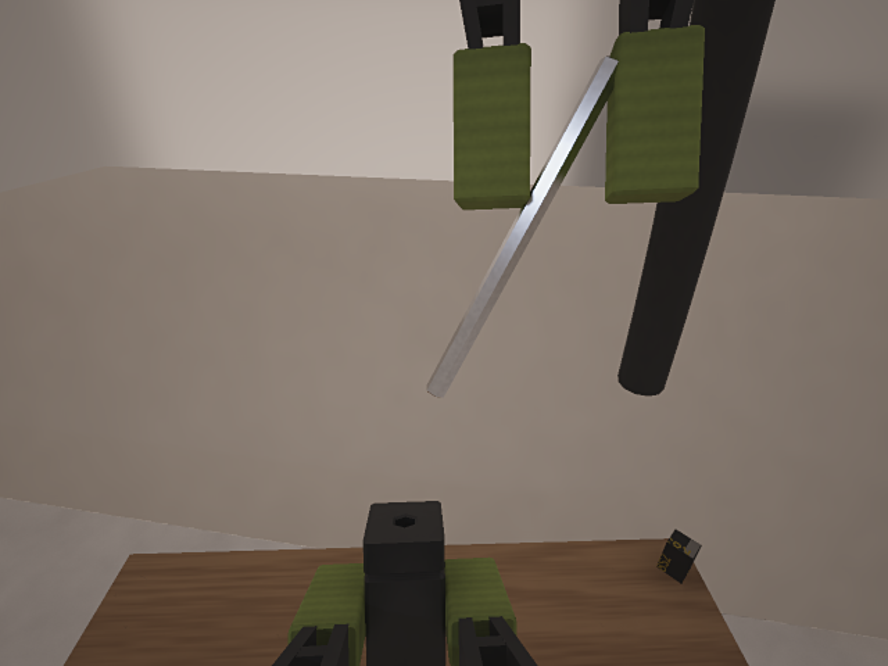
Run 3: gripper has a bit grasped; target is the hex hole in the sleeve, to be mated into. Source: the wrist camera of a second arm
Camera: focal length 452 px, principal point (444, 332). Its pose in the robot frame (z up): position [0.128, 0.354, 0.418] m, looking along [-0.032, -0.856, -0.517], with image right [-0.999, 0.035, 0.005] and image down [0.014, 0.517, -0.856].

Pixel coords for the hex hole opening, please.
(405, 520)
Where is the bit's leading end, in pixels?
(434, 392)
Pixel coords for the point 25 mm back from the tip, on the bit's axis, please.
(509, 254)
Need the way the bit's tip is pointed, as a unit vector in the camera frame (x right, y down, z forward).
[-0.45, 0.85, 0.27]
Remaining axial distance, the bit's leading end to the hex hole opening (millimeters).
24.1 mm
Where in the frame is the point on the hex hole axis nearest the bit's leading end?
(402, 386)
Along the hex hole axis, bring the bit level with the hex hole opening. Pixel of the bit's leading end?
(436, 533)
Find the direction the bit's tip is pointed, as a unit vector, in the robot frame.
[0.45, 0.20, -0.87]
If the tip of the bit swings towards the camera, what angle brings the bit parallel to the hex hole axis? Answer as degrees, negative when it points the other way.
13.7
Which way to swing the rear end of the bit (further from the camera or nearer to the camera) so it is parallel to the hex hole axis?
further
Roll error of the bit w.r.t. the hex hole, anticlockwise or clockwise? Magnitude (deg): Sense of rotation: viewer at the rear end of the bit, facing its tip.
Unclear from this view: probably between 2.0° clockwise and 29.0° anticlockwise. A closer look or another angle would help.
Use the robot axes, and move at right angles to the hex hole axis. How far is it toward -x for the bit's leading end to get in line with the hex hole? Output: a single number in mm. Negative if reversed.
-5.5
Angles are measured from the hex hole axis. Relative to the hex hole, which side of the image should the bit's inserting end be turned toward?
Right
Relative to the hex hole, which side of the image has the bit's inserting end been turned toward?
Left
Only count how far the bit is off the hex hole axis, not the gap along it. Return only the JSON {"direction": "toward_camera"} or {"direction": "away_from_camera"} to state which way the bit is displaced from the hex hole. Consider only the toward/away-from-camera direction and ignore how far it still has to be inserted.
{"direction": "toward_camera"}
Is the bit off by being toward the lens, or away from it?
Toward the lens, 4.9 mm.
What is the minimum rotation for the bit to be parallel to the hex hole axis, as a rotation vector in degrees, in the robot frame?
[12, 24, 12]
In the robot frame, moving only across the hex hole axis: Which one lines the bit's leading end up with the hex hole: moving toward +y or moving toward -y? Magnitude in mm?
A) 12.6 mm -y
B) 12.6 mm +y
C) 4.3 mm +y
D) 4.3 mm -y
D
